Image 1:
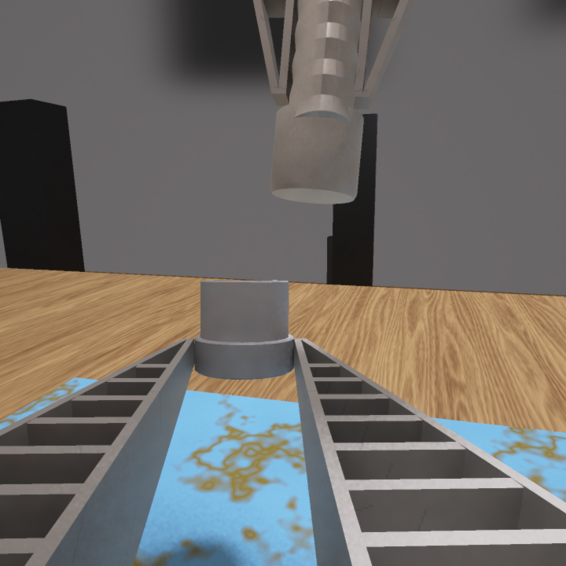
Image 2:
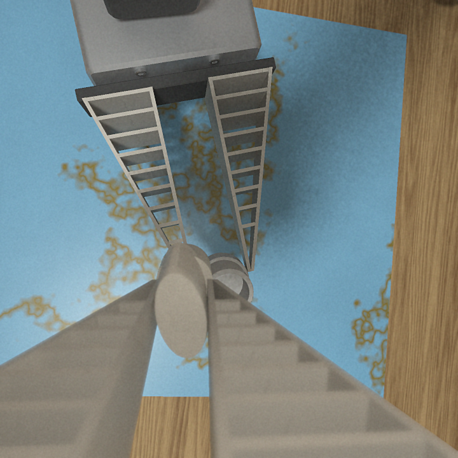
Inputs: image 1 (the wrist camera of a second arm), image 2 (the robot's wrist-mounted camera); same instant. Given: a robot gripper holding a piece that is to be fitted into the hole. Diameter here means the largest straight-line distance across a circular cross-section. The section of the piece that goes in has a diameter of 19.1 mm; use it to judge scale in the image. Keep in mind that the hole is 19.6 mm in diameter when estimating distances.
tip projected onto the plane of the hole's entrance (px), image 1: (312, 281)
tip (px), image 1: (312, 196)
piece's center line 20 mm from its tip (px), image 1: (320, 105)
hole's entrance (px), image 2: (228, 294)
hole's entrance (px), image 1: (245, 280)
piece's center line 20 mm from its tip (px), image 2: (184, 284)
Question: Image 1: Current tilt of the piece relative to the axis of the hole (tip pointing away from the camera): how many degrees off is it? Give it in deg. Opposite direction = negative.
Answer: 1
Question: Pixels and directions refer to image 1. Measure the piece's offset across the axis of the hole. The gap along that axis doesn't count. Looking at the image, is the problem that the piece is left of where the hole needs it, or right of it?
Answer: It's right of it.
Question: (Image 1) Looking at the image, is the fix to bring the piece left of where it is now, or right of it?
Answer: The fix is to bring it left.
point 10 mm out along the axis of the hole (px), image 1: (245, 243)
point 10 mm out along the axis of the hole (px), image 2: (232, 302)
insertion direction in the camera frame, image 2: [-0.17, -0.19, 0.97]
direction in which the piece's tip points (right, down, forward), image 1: [-0.09, 1.00, 0.03]
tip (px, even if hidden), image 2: (186, 267)
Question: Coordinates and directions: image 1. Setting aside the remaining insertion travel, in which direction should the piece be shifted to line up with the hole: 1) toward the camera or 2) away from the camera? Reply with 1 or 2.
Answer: 2
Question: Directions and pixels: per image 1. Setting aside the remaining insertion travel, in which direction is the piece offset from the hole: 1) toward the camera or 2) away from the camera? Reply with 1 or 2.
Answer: 1
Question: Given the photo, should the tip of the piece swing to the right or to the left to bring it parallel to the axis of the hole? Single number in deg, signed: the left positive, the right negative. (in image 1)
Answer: -5
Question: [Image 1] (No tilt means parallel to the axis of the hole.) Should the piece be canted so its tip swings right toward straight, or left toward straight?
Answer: Right
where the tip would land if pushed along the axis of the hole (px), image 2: (183, 254)
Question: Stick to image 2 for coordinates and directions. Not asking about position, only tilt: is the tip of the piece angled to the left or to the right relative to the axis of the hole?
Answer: right
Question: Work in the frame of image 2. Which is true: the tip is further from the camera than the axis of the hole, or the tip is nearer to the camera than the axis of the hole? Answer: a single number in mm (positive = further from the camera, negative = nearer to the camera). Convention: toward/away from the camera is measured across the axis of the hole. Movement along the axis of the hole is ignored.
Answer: -25
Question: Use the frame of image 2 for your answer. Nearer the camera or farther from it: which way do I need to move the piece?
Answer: Farther from it.
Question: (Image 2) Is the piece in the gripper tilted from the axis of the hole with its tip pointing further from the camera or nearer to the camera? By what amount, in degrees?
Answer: 2° further
